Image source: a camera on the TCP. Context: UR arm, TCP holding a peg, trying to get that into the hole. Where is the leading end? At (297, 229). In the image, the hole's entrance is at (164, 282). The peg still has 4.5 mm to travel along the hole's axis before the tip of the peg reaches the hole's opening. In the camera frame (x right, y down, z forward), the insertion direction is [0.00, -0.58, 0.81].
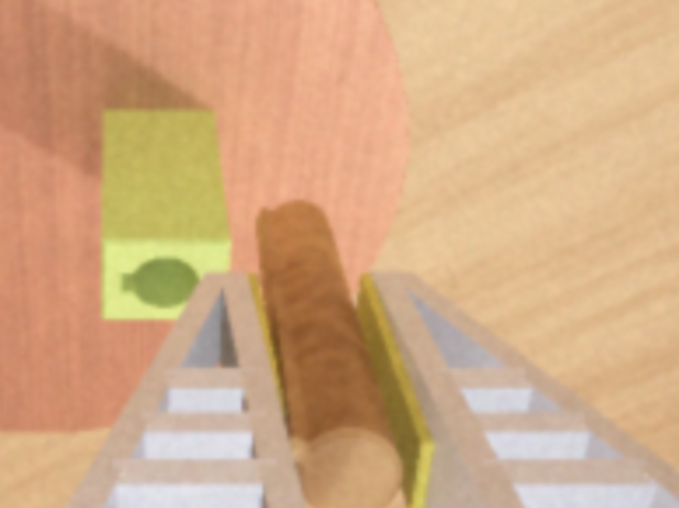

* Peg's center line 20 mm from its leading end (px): (312, 302)
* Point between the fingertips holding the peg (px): (305, 304)
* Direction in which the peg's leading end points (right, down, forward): [0.08, -0.28, 0.96]
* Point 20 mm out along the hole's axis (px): (171, 409)
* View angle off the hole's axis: 43 deg
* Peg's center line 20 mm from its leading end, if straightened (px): (324, 361)
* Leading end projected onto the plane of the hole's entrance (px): (292, 204)
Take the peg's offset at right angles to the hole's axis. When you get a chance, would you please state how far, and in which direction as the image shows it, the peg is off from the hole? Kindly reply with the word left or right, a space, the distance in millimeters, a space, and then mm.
right 16.1 mm
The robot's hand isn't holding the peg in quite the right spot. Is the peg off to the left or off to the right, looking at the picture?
It's off to the right.
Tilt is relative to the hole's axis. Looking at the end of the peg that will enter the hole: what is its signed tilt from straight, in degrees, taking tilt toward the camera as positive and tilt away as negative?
-20°
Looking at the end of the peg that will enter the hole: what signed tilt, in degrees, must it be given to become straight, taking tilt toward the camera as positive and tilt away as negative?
20°
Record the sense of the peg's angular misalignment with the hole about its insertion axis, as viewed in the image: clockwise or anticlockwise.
clockwise
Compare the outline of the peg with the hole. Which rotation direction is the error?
Clockwise
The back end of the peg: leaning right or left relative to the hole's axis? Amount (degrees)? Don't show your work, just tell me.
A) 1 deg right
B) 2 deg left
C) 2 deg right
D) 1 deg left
B
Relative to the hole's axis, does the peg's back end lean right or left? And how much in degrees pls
2 deg left
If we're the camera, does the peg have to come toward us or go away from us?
away from us
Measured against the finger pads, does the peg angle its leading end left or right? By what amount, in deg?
5 deg right
